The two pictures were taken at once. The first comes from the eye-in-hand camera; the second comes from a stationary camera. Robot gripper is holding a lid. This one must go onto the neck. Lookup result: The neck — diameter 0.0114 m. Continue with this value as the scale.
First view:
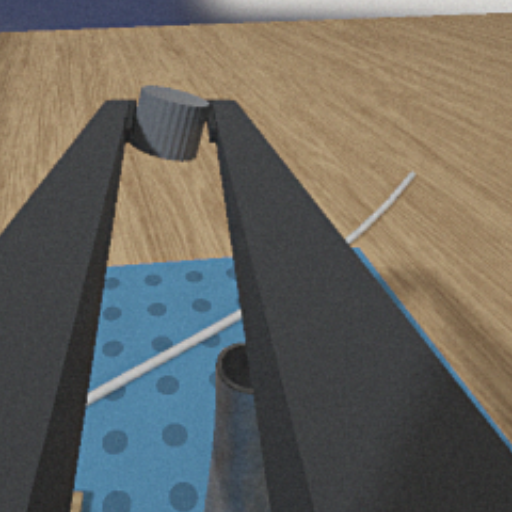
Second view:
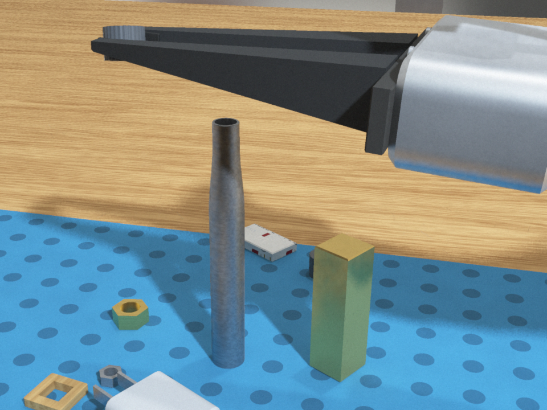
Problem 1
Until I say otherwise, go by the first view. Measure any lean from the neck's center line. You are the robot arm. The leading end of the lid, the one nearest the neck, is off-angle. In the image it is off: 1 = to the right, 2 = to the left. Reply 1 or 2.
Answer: 2
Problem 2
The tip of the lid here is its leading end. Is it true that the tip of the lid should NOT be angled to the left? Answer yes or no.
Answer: yes
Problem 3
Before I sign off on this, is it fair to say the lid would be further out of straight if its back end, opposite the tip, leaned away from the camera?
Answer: Yes
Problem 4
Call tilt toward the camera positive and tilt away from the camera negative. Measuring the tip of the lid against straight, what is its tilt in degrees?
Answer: +8°
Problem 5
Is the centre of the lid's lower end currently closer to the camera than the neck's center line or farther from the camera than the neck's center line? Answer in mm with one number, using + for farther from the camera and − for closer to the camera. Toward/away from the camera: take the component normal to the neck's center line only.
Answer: 35
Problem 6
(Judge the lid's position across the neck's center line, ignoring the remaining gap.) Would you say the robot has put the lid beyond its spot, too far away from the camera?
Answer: Yes
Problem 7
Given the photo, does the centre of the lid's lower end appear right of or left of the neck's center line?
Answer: left
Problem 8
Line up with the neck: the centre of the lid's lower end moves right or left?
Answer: right
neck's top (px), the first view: (247, 365)
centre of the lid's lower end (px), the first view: (162, 148)
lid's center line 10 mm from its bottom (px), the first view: (172, 107)
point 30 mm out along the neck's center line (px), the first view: (252, 212)
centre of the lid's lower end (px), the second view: (125, 60)
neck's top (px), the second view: (225, 121)
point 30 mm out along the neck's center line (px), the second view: (225, 49)
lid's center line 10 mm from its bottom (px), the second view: (124, 34)
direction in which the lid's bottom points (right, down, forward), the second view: [0.02, 0.99, 0.15]
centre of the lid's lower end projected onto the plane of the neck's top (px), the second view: (129, 122)
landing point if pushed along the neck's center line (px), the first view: (163, 246)
